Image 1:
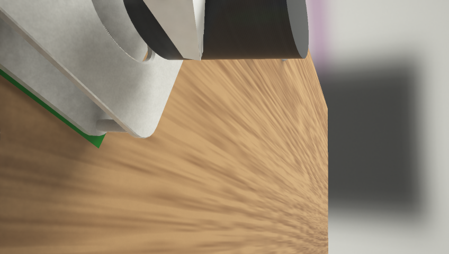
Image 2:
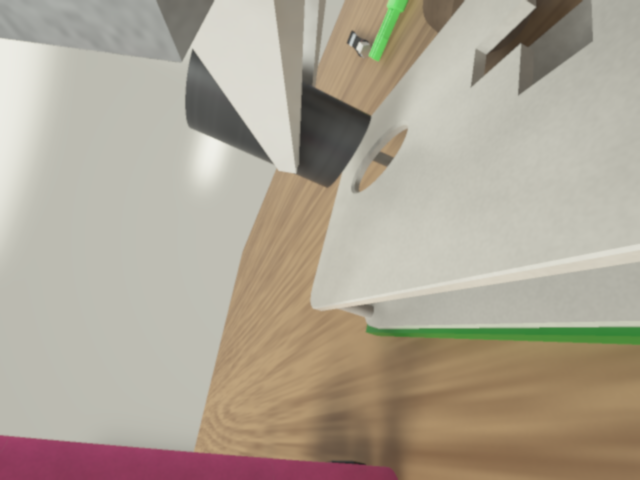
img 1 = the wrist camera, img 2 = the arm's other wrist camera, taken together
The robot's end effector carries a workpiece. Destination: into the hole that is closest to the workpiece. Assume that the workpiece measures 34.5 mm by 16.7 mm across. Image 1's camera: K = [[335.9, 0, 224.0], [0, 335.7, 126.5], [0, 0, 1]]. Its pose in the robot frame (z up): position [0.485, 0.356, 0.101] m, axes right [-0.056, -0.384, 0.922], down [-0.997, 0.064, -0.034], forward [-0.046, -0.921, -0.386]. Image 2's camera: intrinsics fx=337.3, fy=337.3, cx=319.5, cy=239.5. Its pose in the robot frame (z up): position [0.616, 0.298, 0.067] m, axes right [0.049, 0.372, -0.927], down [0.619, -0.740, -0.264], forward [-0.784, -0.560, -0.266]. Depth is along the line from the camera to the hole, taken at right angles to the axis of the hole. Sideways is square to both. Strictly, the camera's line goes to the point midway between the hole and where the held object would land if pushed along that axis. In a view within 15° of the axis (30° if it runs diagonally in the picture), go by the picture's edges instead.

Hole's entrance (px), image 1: (126, 21)
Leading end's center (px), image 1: (153, 22)
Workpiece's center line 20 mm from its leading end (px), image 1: (207, 18)
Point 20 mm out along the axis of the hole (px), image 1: (176, 15)
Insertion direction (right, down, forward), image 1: [-0.91, -0.03, 0.42]
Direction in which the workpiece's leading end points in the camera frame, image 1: [-0.90, -0.08, 0.42]
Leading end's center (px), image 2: (345, 155)
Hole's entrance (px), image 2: (375, 160)
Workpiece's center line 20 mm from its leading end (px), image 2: (287, 128)
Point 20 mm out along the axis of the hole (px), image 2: (318, 135)
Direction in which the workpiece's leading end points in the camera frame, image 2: [0.91, 0.36, 0.21]
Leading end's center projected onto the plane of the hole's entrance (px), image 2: (371, 166)
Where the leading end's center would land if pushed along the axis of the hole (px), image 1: (131, 25)
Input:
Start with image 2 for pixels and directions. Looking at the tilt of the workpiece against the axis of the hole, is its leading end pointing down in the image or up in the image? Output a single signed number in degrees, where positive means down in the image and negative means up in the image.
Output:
1
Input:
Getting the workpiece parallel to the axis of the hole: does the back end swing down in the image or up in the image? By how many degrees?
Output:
1° down
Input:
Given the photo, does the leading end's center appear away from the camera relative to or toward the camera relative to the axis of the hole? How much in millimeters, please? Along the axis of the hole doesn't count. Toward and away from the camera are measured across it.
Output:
1.4 mm away
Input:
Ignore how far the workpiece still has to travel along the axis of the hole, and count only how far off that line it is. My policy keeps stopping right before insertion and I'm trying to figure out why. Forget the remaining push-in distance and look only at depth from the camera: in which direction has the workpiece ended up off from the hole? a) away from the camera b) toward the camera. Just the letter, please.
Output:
a
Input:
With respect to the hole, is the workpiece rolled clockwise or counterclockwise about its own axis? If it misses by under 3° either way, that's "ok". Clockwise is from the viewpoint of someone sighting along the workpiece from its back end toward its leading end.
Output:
Counterclockwise
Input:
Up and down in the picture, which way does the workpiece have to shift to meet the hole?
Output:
Up
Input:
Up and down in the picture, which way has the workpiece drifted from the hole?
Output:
Down
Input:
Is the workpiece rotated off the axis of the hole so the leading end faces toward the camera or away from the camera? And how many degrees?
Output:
2° toward
